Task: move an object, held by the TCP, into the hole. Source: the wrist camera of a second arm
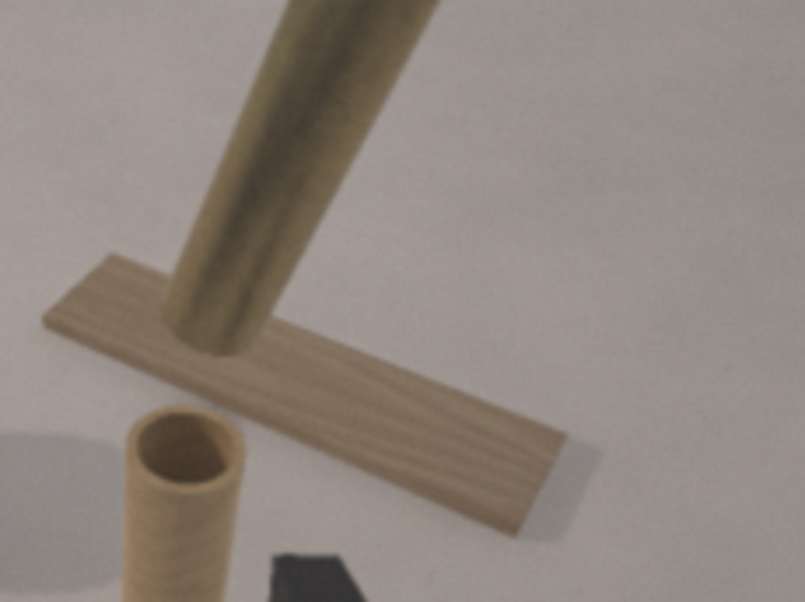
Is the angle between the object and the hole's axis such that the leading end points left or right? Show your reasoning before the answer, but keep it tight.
Leading end at [209, 318]
30 mm back along its center line: [302, 125]
If it were straight, that would be at [230, 106]
The difference has a component of 73.1 px right
At about 9.35 px/mm, that's 73.1 / 9.35 = 7.8 mm
Its top leans asin(7.8 / 30) = 15° that way, so its leading end points left
Answer: Left
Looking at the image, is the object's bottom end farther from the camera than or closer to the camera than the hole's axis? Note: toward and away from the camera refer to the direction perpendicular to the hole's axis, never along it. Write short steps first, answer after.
Leading end at [209, 318], hole at [185, 447]
Gap along the axis ≈ 31.3 mm
Pushed straight in, it lands at [193, 477]
Its miss has a component of 29.5 px closer to the camera
Scale that way ≈ 4.85 px/mm
Offset = 29.5 / 4.85 = 6.1 mm
Answer: Closer
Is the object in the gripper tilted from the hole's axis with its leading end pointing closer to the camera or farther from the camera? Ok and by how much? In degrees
Farther, 2 deg
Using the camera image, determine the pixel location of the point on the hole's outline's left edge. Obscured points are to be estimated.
[136, 442]
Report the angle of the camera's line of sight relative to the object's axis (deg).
50 deg
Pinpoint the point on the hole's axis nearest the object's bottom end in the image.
[199, 287]
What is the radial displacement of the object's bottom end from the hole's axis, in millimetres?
6.3 mm
